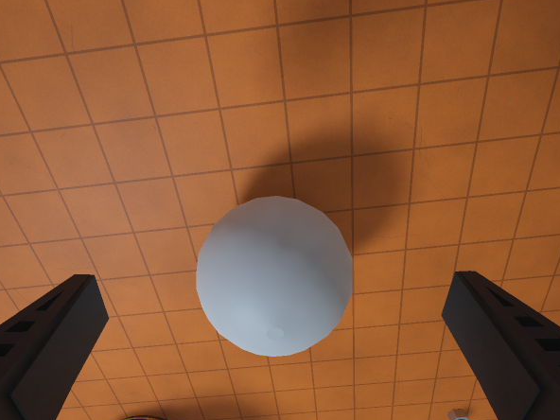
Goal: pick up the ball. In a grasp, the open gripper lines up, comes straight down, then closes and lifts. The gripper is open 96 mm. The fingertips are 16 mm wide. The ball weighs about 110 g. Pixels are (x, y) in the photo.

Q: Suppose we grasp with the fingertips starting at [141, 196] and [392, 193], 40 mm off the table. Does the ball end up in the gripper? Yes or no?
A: No
